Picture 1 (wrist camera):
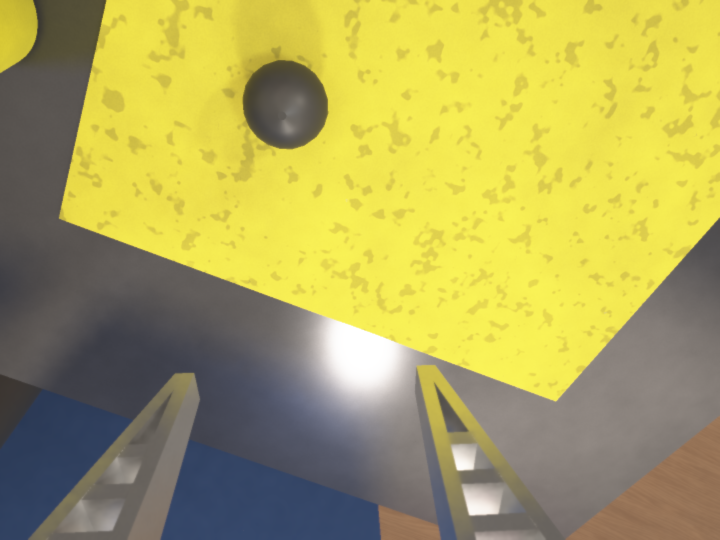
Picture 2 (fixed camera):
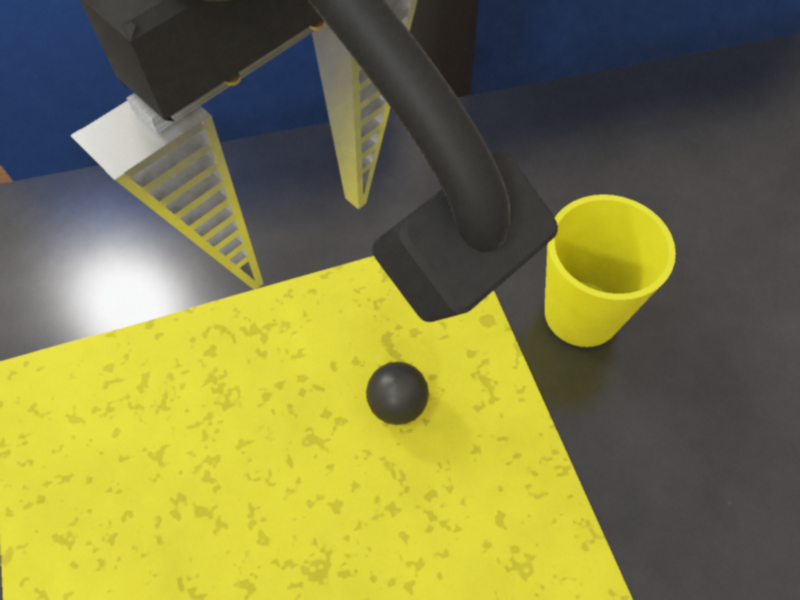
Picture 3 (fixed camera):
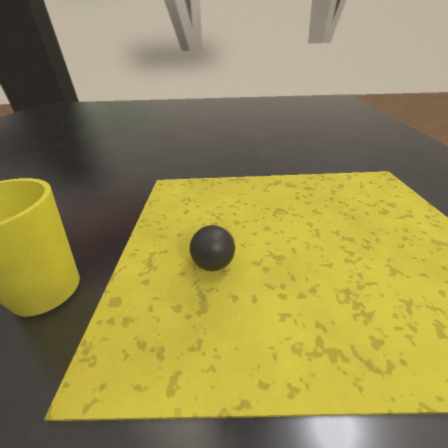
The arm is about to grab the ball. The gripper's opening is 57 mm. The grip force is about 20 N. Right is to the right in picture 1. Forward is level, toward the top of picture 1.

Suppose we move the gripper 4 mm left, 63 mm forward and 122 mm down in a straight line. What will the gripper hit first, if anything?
Nothing
